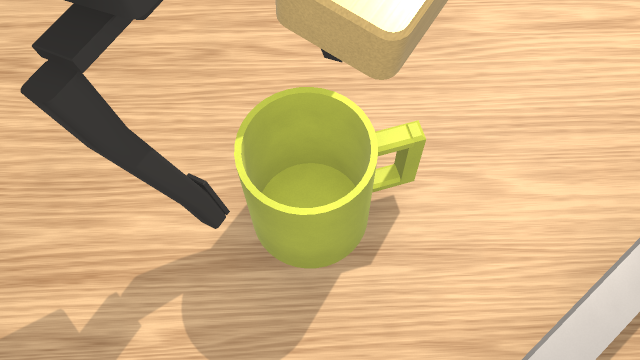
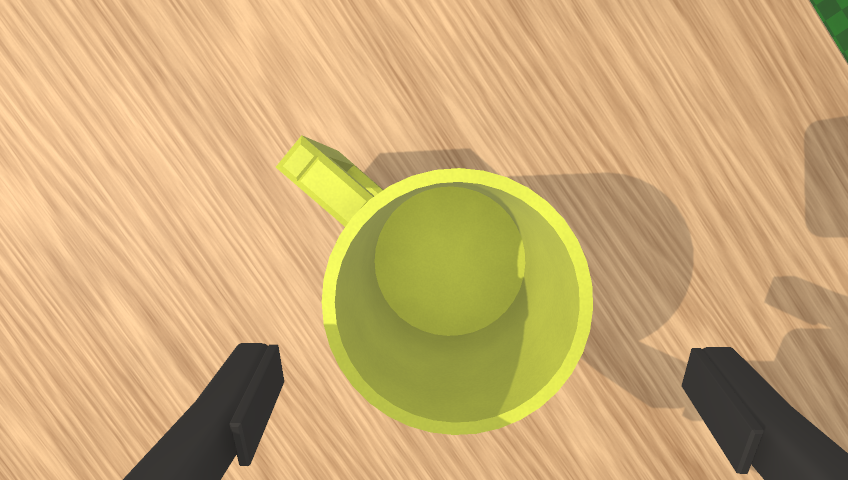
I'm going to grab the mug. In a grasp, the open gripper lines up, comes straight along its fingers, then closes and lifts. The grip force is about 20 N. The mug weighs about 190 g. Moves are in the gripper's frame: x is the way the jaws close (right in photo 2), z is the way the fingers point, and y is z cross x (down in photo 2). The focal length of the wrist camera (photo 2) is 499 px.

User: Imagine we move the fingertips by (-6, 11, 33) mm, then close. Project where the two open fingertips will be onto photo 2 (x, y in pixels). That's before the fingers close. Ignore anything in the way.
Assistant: (297, 321) and (607, 323)

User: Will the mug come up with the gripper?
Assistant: Yes.

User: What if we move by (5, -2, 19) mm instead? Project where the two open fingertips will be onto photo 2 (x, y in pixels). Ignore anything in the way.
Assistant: (319, 309) and (675, 312)

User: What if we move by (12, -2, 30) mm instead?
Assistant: (352, 289) and (684, 291)

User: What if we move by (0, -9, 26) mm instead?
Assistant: (304, 274) and (649, 276)

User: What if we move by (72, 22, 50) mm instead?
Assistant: (539, 320) and (821, 322)
